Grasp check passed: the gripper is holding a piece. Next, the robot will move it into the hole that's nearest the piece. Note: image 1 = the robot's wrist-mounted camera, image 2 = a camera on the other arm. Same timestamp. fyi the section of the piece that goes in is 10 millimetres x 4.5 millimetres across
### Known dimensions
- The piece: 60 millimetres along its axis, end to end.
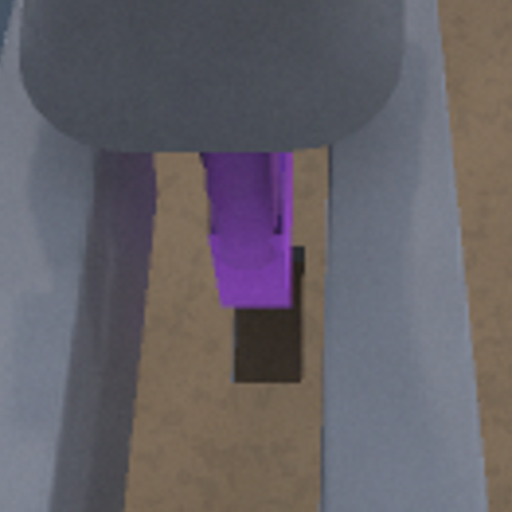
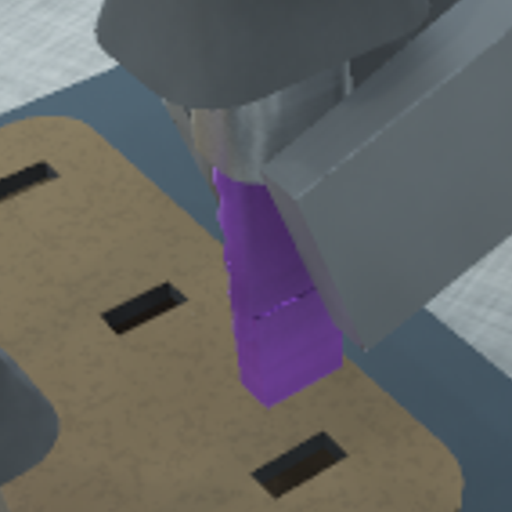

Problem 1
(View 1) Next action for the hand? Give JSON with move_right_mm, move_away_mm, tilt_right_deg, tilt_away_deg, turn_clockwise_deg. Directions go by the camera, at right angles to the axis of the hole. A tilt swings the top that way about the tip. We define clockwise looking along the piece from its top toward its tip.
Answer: {"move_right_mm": 0.0, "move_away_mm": 0.0, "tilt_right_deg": 0, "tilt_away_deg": 0, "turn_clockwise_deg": 0}

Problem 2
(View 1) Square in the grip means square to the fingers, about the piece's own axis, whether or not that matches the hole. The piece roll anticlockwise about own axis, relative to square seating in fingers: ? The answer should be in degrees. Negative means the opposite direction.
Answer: 0.0
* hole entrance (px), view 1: (268, 313)
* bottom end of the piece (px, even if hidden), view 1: (258, 237)
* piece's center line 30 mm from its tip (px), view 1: (229, 18)
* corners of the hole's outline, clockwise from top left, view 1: (236, 245), (304, 245), (301, 383), (231, 383)
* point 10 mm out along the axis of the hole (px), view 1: (261, 260)
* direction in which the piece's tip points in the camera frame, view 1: [0.00, 0.48, 0.88]
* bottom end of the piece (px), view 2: (292, 376)
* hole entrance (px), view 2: (299, 464)
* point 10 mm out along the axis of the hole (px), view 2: (294, 402)
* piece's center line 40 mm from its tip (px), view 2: (262, 9)
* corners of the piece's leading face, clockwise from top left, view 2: (243, 385), (316, 345), (340, 367), (267, 408)
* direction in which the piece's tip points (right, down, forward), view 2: [0.02, 0.62, 0.79]
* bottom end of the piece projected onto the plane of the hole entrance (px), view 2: (299, 464)
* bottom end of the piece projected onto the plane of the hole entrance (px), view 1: (268, 313)
